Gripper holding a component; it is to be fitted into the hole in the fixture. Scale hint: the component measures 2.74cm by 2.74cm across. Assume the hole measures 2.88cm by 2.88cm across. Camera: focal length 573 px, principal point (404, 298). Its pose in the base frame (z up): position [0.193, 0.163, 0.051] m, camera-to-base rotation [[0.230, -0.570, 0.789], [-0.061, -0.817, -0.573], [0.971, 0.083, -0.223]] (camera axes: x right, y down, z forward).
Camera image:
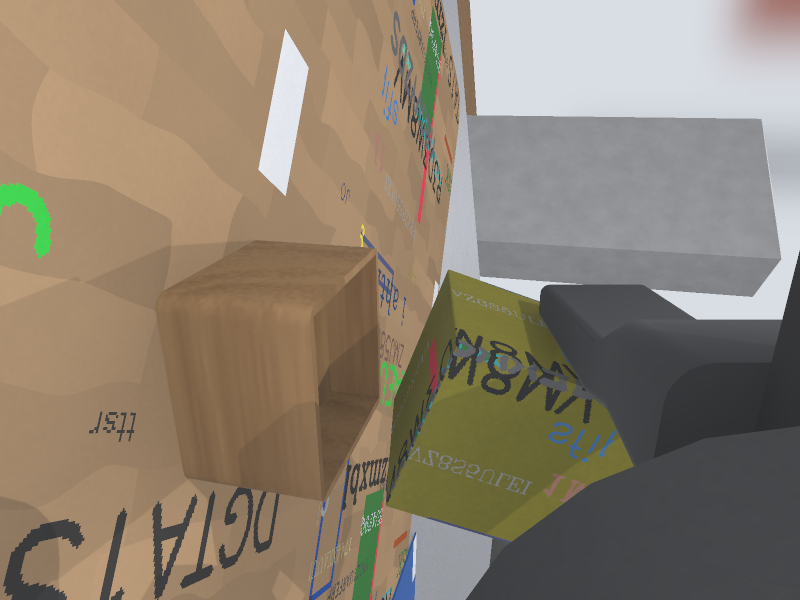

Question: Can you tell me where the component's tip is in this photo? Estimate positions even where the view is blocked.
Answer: (419, 377)

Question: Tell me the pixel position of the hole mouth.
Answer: (352, 364)

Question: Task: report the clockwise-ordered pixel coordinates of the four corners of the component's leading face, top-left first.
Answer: (448, 269), (457, 344), (385, 505), (393, 399)

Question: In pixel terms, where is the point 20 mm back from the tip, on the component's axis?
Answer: (537, 416)

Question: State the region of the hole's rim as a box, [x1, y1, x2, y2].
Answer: [313, 254, 379, 495]

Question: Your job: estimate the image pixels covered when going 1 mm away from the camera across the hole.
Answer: 1.8

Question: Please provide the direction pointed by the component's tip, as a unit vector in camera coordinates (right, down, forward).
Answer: [-0.94, -0.32, -0.11]

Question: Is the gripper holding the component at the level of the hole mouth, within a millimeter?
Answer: No

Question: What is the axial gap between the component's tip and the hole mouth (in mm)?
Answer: 11.5

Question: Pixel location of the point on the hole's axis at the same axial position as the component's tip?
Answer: (421, 372)

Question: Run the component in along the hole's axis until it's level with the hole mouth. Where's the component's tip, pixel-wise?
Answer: (348, 369)

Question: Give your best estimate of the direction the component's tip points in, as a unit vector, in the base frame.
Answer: [-0.12, 0.38, -0.92]

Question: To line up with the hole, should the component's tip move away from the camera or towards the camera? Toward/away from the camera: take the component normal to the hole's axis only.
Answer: Away

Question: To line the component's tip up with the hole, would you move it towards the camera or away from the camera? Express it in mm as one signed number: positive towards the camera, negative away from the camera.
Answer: -1.6

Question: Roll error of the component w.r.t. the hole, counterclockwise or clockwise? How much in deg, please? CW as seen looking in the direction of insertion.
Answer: 1° clockwise

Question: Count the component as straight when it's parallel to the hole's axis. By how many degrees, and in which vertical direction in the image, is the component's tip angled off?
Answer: 11° up

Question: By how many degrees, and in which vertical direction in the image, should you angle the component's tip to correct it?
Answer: 11° down

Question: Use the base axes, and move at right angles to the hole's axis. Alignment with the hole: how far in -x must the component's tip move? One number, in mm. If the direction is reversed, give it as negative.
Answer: -1.7

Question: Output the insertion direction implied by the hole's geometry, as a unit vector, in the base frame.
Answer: [0.00, 0.00, -1.00]

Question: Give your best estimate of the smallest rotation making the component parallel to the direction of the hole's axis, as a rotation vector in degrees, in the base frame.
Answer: [-23, -7, 0]

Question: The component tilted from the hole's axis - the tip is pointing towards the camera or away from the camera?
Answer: Towards

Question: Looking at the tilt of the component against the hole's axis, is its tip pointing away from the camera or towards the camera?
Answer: Towards

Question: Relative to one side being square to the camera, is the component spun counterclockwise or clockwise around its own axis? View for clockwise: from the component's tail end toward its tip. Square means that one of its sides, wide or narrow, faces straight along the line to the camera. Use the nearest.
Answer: Counterclockwise
